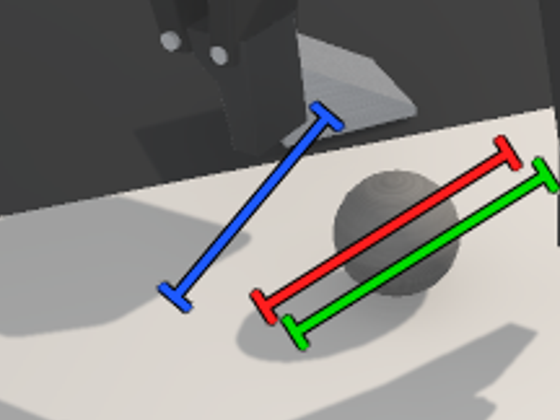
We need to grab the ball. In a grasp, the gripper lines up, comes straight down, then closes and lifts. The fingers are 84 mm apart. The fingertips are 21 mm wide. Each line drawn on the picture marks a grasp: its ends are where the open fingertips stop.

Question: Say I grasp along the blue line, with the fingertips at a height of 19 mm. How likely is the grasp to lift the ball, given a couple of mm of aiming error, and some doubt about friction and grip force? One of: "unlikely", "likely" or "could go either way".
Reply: unlikely
